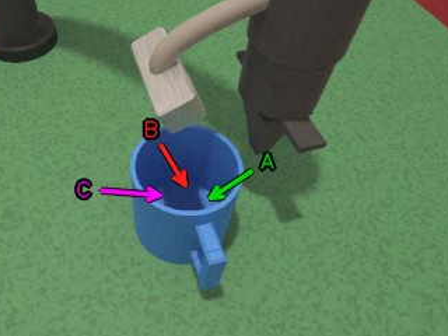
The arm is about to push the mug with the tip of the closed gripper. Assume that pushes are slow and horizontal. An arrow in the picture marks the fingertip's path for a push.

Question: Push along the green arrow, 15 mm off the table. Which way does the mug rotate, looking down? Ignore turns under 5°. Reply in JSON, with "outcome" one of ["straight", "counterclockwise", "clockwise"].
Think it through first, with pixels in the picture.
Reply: The push goes from (251, 171) to (210, 198).
In the picture, it goes mostly left.
The center of mass is at (184, 205). Projected to the push's height, it's at (183, 216).
The push's line passes through the center of mass.
Pushing left, through the center of mass, slides it with almost no turn.
Answer: {"outcome": "straight"}
